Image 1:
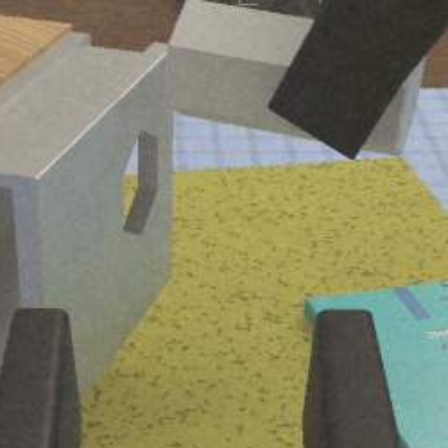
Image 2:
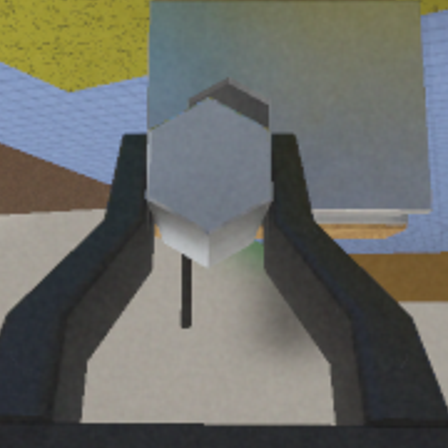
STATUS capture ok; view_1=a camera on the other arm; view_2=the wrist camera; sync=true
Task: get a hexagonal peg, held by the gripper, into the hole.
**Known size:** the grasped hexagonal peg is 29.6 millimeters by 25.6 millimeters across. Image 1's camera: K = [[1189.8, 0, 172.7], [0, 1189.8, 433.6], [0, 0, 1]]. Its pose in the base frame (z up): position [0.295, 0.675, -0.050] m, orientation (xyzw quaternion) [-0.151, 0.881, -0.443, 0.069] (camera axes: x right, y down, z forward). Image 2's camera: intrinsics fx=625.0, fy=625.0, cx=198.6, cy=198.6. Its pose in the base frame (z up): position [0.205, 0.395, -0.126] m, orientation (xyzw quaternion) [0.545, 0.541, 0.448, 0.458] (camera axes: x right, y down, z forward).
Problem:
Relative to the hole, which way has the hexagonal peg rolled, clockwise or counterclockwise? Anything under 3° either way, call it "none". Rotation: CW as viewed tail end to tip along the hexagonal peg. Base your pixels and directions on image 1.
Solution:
none

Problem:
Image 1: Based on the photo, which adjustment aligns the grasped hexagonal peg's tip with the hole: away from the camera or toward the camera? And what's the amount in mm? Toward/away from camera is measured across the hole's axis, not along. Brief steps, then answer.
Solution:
Image 1: tip at (181, 57), hole at (141, 183)
Image 2: tip at (208, 218), hole at (229, 121)
Let g be the gap along the axis, d the offset away from image 1's camera, and s the offset downward in image 1
s ≈ -32.5 mm
In image 1 it looks 5.5 mm out along the axis: 0.95 g + 0.32 d + 0.02 s = 5.5
In image 2 it looks -3.0 mm across the axis (right is positive): -0.96 d + 0.3 s = -3.0
Solving: g = 8.8 mm, d = -7.0 mm
=> away, 7.0 mm

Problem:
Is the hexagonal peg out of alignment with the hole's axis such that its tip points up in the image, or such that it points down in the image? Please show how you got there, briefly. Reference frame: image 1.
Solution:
Tip at (181, 57)
50 mm back along its center line: (378, 93)
If it were straight, that would be at (379, 83)
The difference has a component of 9.9 px down in the image
At about 4.36 px/mm, that's 9.9 / 4.36 = 2.3 mm
Its tail end leans asin(2.3 / 50) = 3° that way, so its tip points up in the image
=> up
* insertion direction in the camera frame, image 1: [-0.95, -0.20, 0.26]
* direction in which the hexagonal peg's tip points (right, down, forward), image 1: [-0.94, -0.24, 0.23]
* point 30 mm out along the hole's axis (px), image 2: (232, 88)
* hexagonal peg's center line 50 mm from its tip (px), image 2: (209, 173)
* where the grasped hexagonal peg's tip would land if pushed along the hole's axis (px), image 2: (208, 223)
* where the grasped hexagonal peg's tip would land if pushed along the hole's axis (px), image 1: (149, 53)

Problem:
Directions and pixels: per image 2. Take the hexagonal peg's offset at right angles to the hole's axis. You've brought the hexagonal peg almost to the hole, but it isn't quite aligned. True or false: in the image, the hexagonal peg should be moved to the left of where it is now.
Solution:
False
